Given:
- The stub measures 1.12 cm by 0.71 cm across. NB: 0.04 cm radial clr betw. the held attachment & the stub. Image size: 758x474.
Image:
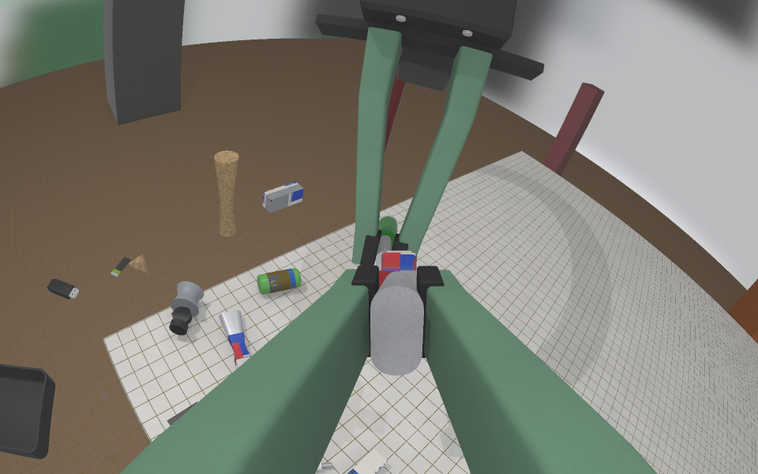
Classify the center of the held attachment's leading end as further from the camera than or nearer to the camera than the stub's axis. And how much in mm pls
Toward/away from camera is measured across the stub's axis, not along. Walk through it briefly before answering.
Leading end at [399, 267], stub at [382, 262]
Gap along the axis ≈ 17.5 mm
Pushed straight on, it lands at [399, 256]
Its miss has a component of 7.8 px nearer to the camera
Scale that way ≈ 1.84 px/mm
Offset = 7.8 / 1.84 = 4.2 mm
Answer: 4.2 mm nearer
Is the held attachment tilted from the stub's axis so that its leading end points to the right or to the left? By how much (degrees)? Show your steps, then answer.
Leading end at [399, 267]
50 mm back along its center line: [397, 304]
If it were straight, that would be at [398, 317]
The difference has a component of 1.8 px to the left
At about 2.98 px/mm, that's 1.8 / 2.98 = 0.6 mm
Its tail end leans asin(0.6 / 50) = 1° that way, so its leading end points to the right
Answer: 1° right
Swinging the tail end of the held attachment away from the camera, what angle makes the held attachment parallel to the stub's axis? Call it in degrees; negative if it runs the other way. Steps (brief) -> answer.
If it were straight, the held attachment would be seen about 20° from end-on
It's seen about 14° from end-on
Its tail end leans 20 - 14 = 6° nearer to the camera, so its leading end points further from the camera
Answer: 6
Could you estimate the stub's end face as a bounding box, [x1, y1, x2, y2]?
[375, 252, 389, 272]
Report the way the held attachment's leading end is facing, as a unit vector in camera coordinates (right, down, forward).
[0.06, -0.16, 0.99]
